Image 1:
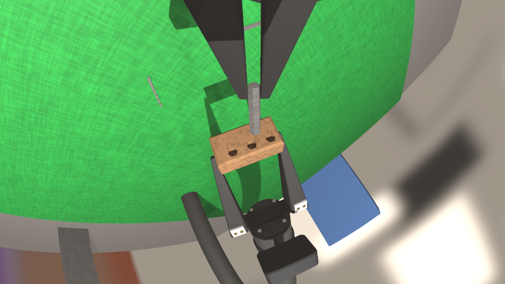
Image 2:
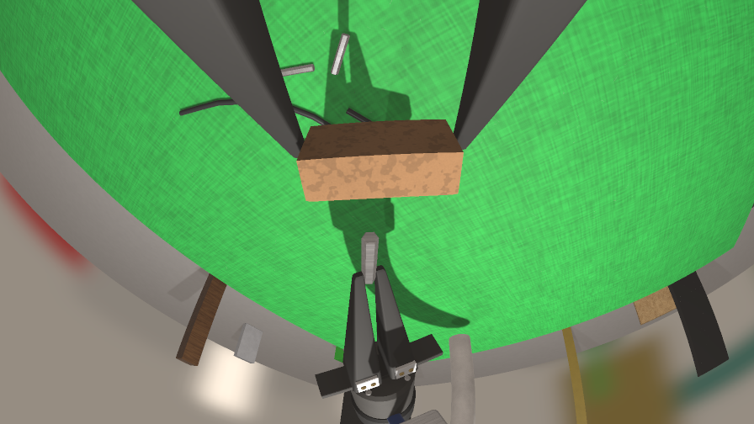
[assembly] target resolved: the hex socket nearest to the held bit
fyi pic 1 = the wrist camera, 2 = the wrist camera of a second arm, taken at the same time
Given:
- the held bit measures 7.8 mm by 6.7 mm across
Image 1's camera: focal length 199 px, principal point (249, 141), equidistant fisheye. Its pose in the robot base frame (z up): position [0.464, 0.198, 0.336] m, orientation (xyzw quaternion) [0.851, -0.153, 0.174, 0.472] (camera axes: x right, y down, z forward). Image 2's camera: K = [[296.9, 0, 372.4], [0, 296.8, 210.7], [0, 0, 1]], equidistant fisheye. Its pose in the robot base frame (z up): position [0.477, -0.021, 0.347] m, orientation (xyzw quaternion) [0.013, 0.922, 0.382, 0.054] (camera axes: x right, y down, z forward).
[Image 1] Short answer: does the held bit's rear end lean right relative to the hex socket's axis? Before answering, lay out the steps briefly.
Tip at (255, 131)
30 mm back along its center line: (254, 99)
If it were straight, that would be at (253, 106)
The difference has a component of 1.8 px right
At about 1.69 px/mm, that's 1.8 / 1.69 = 1.1 mm
Its rear end leans asin(1.1 / 30) = 2° that way, so its tip points left
=> Yes
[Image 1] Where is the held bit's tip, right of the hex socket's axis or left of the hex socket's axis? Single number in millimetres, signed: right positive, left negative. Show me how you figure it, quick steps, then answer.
Tip at (255, 131), hex socket at (251, 144)
Gap along the axis ≈ 24.6 mm
Pushed straight in, it lands at (256, 146)
Its miss has a component of 4.3 px right
Scale that way ≈ 1.21 px/mm
Offset = 4.3 / 1.21 = 3.6 mm
=> 3.6
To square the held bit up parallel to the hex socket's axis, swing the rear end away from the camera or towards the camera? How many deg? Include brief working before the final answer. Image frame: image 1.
If it were straight, the held bit would be seen about 29° from end-on
It's seen about 40° from end-on
Its rear end leans 40 - 29 = 11° away from the camera, so its tip points towards the camera
=> Towards, 11°
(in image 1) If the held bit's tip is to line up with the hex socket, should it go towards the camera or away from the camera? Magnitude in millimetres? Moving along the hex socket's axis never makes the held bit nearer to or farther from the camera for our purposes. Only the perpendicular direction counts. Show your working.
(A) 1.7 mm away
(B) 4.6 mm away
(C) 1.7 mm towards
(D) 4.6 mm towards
Image 1: tip at (255, 131), hex socket at (251, 144)
Image 2: tip at (370, 237), hex socket at (373, 189)
Let g be the gap along the axis, d the offset away from image 1's camera, and s the offset to the right in image 1
s ≈ 3.5 mm
In image 1 it looks 9.0 mm out along the axis: 0.43 g + 0.9 d - 0.02 s = 9.0
In image 2 it looks 21.5 mm out along the axis: 0.81 g - 0.57 d + 0.15 s = 21.5
Solving: g = 24.7 mm, d = -1.7 mm
=> A
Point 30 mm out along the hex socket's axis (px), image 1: (249, 126)
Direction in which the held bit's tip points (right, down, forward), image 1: [0.04, 0.61, 0.79]
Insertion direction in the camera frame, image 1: [0.06, 0.45, 0.89]
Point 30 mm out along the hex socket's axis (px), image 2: (377, 241)
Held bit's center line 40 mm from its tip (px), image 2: (368, 278)
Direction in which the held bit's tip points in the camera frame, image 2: [0.03, -0.64, -0.77]
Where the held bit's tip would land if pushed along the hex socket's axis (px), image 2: (366, 193)
